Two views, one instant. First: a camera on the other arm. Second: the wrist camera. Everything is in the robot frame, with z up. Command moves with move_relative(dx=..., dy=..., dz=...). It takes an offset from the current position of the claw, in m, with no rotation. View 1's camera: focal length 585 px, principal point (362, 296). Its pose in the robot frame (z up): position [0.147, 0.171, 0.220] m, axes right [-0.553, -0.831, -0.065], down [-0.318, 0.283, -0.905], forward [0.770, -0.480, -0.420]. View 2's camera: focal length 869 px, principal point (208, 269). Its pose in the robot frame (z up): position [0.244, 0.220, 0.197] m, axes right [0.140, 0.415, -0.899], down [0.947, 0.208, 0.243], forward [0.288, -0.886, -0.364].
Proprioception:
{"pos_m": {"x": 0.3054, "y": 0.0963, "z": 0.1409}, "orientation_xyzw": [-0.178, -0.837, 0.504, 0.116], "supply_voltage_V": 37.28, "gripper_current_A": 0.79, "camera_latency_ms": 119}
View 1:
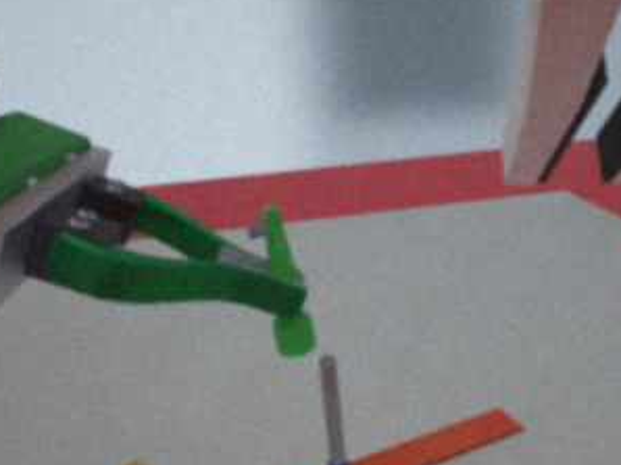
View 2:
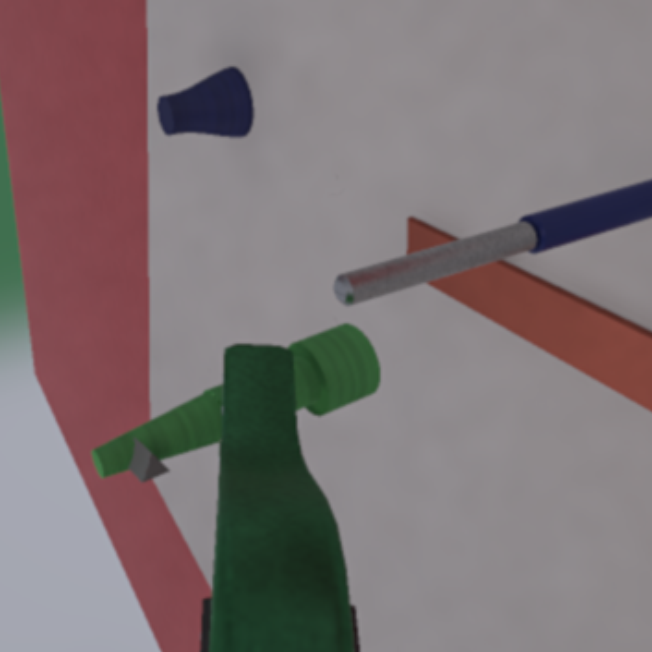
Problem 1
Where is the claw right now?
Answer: {"x": 0.3054, "y": 0.0963, "z": 0.1409}
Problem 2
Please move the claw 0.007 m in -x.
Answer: move_relative(dx=-0.0070, dy=0.0000, dz=0.0000)
